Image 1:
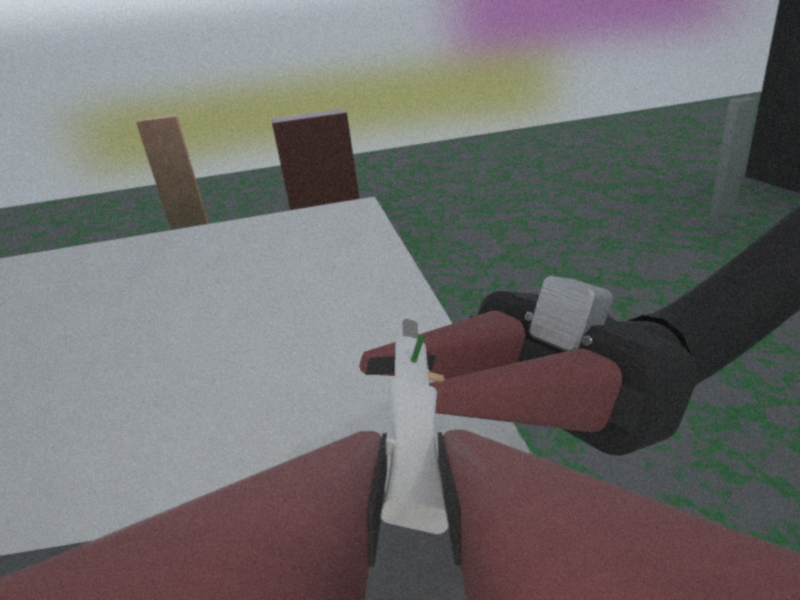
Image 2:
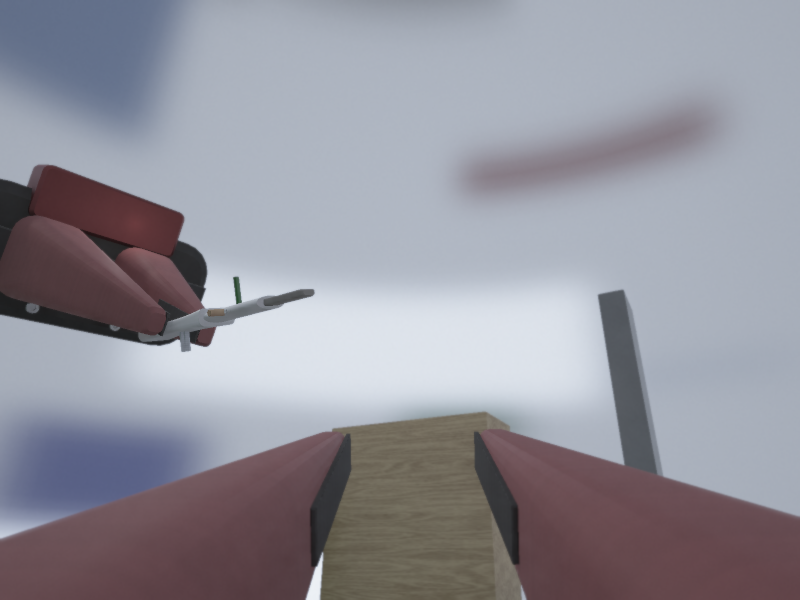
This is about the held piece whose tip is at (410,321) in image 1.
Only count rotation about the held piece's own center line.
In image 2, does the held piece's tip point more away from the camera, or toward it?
toward
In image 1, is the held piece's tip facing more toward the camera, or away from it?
away
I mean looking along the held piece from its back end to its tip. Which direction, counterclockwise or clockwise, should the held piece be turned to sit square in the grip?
counterclockwise
